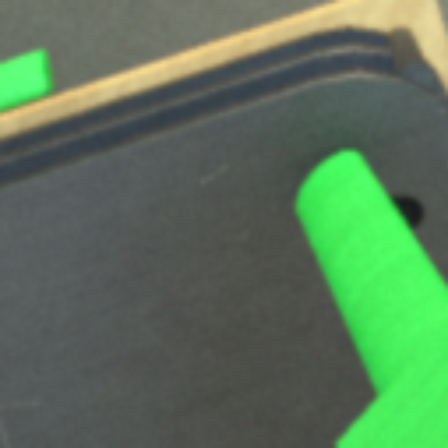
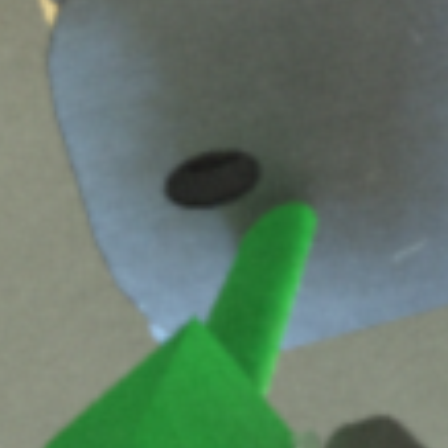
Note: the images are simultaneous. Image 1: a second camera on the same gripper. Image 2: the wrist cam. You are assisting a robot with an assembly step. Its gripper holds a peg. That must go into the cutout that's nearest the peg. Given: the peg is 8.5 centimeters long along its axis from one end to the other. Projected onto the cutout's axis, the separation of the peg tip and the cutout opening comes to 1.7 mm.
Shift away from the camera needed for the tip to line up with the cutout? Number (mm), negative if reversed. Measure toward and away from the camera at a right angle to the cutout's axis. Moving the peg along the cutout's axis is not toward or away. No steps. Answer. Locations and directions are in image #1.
7.4

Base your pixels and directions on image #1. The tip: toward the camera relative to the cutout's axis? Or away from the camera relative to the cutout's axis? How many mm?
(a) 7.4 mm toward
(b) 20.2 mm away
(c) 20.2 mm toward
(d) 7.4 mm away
a

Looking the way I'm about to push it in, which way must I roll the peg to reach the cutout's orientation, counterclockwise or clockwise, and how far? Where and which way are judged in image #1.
Clockwise, 26°.

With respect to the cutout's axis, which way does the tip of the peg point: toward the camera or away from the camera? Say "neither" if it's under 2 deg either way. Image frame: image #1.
Toward

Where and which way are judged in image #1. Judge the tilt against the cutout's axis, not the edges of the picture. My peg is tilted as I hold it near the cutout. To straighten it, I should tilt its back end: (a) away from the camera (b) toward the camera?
b
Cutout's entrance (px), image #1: (383, 222)
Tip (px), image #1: (329, 183)
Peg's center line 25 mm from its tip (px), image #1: (370, 260)
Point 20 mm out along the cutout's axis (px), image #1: (394, 282)
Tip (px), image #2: (276, 238)
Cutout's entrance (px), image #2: (212, 179)
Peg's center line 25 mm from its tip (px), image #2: (249, 309)
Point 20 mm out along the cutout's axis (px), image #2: (215, 233)
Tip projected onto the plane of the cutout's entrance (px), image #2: (275, 234)
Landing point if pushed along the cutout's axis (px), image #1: (328, 179)
